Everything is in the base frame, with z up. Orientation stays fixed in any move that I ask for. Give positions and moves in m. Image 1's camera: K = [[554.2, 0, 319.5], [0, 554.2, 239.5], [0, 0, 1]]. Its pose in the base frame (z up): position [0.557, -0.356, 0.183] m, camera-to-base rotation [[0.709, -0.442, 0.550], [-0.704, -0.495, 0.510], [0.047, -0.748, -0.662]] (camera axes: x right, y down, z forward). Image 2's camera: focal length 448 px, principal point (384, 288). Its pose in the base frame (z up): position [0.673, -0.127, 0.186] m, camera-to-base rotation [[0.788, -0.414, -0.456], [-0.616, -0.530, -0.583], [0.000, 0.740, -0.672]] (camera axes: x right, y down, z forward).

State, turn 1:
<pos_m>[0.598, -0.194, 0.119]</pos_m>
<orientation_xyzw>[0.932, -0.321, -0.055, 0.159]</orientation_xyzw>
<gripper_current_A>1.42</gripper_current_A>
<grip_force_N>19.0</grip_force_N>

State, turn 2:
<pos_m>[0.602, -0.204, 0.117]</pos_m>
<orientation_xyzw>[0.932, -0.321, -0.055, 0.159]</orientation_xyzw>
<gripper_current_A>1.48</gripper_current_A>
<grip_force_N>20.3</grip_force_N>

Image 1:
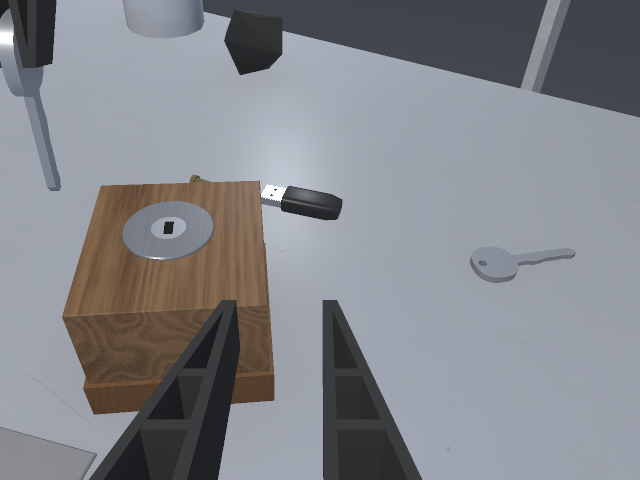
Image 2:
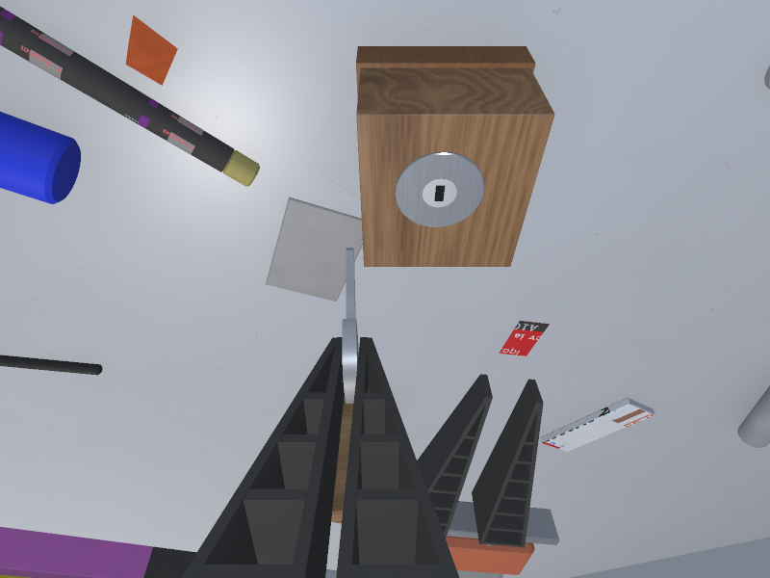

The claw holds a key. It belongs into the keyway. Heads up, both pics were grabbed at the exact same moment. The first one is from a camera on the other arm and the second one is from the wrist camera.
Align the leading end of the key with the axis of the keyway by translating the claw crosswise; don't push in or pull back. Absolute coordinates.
[0.630, -0.218, 0.117]
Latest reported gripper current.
1.48 A
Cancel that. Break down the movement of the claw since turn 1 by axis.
[0.004, -0.010, -0.002]
